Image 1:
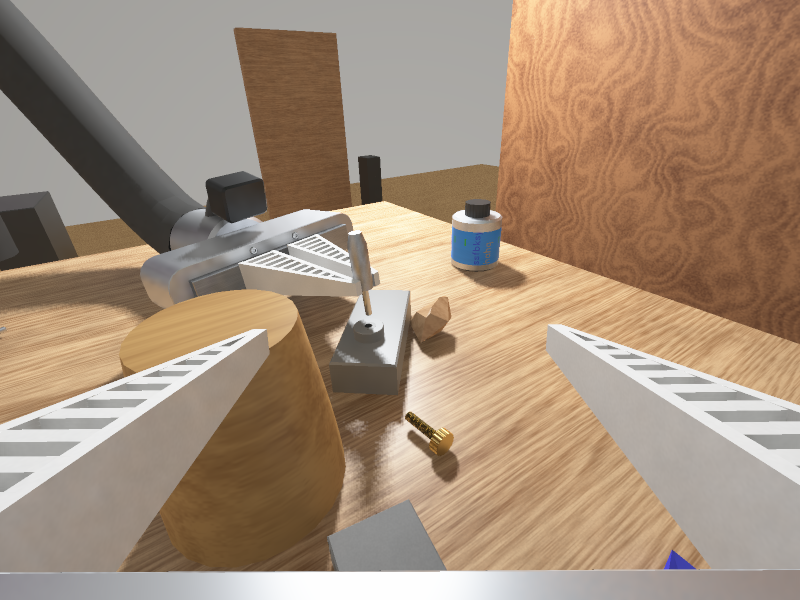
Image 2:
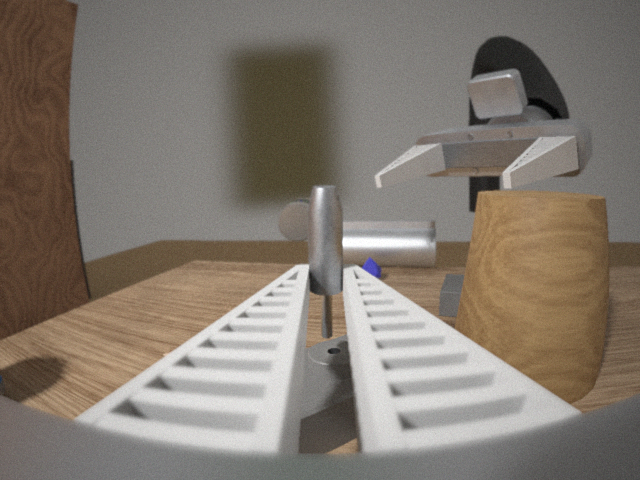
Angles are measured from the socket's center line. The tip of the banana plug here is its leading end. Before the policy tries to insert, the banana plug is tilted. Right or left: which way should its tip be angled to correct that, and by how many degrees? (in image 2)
Right, 2 degrees

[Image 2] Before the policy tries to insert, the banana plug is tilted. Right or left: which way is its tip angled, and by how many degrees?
Left, 2 degrees

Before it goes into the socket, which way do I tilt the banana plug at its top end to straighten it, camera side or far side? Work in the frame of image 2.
Far side

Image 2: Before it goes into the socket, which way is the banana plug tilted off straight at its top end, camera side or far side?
Camera side

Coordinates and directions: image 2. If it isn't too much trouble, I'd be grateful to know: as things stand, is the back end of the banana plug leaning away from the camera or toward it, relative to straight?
Toward

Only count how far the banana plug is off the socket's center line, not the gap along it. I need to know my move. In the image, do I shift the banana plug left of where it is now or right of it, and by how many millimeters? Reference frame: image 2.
Right of it, 2.2 mm
